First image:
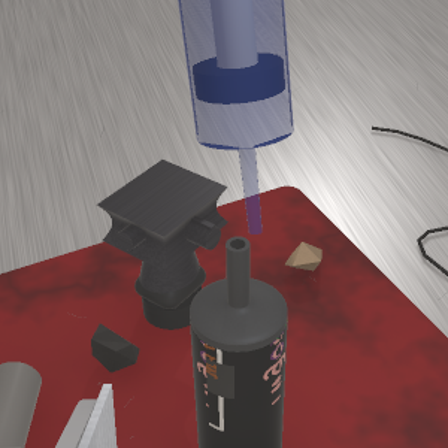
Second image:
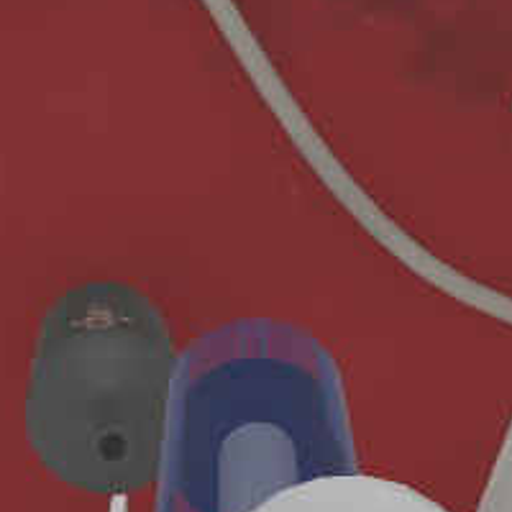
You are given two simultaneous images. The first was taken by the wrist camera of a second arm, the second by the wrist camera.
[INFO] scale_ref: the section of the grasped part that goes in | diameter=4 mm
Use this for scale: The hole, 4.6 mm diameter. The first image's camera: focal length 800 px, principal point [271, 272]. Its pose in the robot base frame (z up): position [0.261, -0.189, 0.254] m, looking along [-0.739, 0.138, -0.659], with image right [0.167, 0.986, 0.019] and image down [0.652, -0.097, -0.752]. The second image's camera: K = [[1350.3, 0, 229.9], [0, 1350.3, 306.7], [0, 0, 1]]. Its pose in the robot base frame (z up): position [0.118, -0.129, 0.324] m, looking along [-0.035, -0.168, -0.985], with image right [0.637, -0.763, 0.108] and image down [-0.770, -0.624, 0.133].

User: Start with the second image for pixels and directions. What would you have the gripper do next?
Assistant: Swing the grasped part's rear end 6° right and 13° toward the top of the picture, pivoting on its leading end. Move the grasped part 0.0196 m left and 0.0240 m toward the bottom of the picture. Then guide it straight in.
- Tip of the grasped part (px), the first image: [255, 231]
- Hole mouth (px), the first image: [237, 244]
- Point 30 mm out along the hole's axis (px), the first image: [236, 157]
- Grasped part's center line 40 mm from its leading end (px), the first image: [238, 66]
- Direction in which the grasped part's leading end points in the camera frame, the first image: [0.09, 0.88, 0.47]
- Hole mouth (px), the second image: [112, 446]
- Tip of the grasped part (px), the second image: [252, 327]
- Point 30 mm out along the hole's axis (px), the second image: [117, 496]
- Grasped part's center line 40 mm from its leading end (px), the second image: [257, 455]
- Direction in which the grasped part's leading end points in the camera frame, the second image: [0.00, -0.36, 0.93]
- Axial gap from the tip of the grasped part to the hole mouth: 0.0288 m
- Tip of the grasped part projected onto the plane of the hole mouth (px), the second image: [230, 301]
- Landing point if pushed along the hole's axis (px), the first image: [255, 316]
